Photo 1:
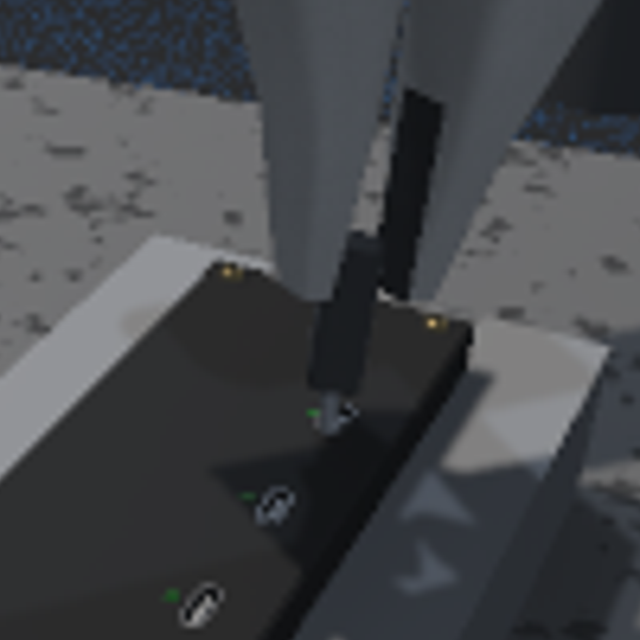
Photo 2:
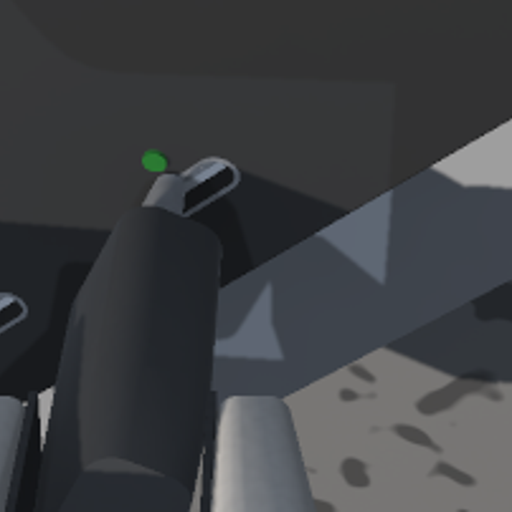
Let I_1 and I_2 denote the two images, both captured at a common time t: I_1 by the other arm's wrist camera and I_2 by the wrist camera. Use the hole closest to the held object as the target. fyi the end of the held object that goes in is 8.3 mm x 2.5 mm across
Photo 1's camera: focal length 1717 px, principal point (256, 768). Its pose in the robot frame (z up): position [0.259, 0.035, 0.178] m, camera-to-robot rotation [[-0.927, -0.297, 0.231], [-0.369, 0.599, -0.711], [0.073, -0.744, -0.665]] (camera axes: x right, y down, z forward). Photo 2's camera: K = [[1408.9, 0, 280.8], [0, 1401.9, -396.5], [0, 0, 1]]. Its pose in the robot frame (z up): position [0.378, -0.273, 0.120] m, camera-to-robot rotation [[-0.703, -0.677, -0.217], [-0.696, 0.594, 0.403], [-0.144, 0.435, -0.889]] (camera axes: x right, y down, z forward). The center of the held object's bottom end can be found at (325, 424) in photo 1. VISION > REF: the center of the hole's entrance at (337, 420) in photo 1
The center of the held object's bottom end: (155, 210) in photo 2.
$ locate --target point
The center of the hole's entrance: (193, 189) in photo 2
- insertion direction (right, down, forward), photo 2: [0.14, -0.43, 0.89]
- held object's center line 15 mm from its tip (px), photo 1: (341, 329)
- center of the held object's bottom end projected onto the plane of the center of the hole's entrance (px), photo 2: (157, 201)
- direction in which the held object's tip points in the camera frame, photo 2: [0.01, -0.30, 0.95]
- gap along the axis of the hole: 0.0009 m
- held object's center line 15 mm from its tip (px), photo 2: (134, 360)
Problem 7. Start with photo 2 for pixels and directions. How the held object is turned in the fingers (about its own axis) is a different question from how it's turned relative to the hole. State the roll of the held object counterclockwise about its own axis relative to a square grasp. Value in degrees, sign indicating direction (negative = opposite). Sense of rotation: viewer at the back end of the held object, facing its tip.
-26
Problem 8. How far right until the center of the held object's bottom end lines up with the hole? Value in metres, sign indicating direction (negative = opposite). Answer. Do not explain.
0.0025
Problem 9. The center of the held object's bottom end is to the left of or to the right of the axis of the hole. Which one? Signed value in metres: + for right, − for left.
-0.0025
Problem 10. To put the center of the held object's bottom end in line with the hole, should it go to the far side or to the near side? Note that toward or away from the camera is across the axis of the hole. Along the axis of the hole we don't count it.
near side
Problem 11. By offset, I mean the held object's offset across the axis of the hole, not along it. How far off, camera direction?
2.5 mm too far from the camera.
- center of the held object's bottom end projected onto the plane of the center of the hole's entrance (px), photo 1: (325, 429)
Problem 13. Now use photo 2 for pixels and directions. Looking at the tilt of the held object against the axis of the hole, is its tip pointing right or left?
left
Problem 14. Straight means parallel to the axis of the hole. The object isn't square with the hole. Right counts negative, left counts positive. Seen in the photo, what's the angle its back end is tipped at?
-5°
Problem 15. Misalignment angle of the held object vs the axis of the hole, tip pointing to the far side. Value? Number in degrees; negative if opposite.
10
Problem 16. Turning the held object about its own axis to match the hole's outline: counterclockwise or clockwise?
clockwise
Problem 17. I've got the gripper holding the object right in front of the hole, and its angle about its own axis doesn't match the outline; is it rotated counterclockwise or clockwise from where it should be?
It's rotated 20° counterclockwise from where it should be.
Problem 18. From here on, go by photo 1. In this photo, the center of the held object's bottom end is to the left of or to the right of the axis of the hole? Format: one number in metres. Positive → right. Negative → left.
-0.0017
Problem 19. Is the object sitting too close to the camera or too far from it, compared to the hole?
Too close
